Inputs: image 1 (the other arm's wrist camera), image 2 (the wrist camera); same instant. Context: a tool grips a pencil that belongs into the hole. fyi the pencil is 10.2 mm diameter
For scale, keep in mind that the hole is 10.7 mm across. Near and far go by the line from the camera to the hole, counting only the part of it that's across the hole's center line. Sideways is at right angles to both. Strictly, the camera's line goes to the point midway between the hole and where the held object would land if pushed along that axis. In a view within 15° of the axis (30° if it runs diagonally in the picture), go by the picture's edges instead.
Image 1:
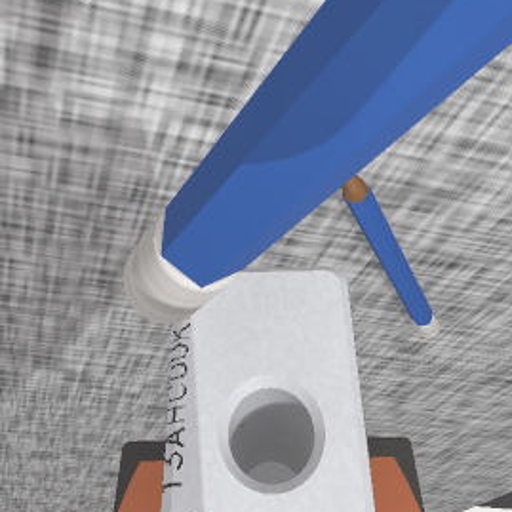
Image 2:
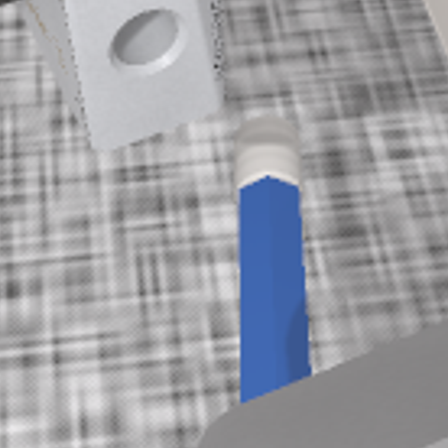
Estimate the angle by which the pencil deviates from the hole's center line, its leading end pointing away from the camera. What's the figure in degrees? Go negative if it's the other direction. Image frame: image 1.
+11
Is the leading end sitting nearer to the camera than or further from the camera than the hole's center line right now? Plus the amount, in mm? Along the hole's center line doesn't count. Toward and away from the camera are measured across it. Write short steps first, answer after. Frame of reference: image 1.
Image 1: leading end at [163, 281], hole at [271, 430]
Image 2: leading end at [266, 135], hole at [149, 43]
Let g be the gap along the axis, d the offset away from image 1's camera, and s the offset to the right in image 1
s ≈ -9.9 mm
In image 1 it looks 15.3 mm out along the axis: 0.25 g + 0.95 d + 0.21 s = 15.3
In image 2 it looks 21.7 mm out along the axis: 0.73 g + 0.68 d - 0.09 s = 21.7
Solving: g = 15.2 mm, d = 14.3 mm
Answer: further, 14.3 mm
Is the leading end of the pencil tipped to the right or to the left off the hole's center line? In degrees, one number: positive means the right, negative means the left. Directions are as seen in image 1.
-23
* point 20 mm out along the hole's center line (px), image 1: [271, 373]
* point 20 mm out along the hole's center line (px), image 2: [203, 131]
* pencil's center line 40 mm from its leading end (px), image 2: [274, 344]
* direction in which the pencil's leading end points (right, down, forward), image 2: [0.01, -0.71, 0.70]
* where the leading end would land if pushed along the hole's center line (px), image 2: [224, 72]
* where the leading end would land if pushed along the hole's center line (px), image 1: [176, 332]
